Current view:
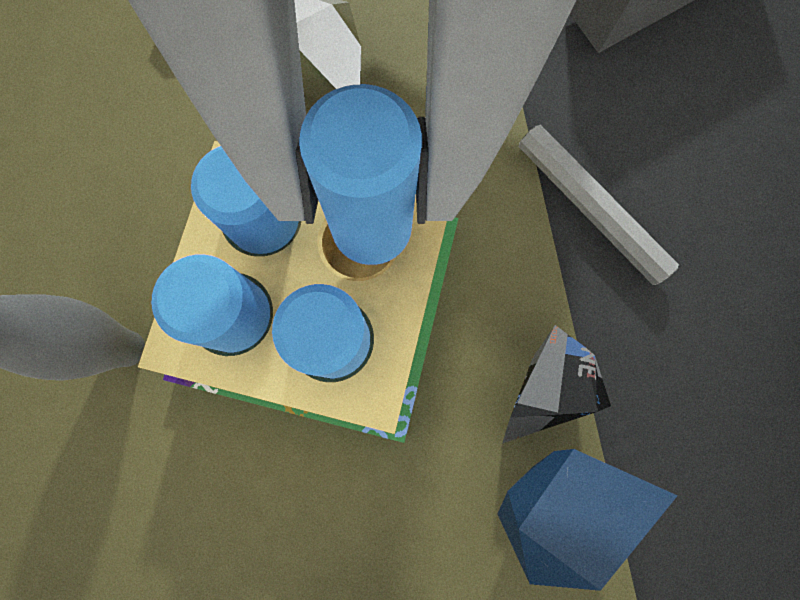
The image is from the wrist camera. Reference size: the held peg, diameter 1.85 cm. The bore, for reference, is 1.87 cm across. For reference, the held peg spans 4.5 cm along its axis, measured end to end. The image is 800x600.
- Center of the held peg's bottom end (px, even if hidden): (371, 228)
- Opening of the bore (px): (358, 240)
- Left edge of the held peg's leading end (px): (341, 234)
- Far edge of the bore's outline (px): (351, 206)
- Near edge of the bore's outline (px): (365, 276)
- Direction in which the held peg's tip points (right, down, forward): [-0.01, 0.18, 0.98]
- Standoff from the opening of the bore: 8.7 mm
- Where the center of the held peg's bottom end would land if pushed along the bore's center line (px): (373, 239)

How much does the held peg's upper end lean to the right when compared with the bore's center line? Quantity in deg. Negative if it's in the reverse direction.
0.5
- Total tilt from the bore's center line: 0.5°
